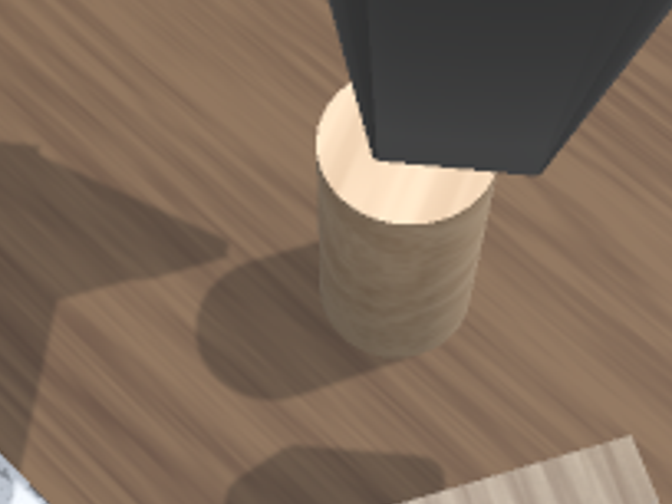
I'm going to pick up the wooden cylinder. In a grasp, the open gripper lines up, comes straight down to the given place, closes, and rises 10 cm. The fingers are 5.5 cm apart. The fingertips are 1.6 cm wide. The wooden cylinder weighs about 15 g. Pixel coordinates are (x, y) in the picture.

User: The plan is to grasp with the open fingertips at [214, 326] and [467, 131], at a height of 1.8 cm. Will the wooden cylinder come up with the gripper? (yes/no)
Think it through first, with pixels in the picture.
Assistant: Way in: clear.
The fingers overlap it by 3.0 cm from their tips.
Width at the pads: 2.5 cm
Once gripped, the pads press on it head-on.
Weight: about 15 g
Center of mass: [401, 223], 0.8 cm horizontally from the middle of where it's gripped
The pads can hold that.
Answer: yes
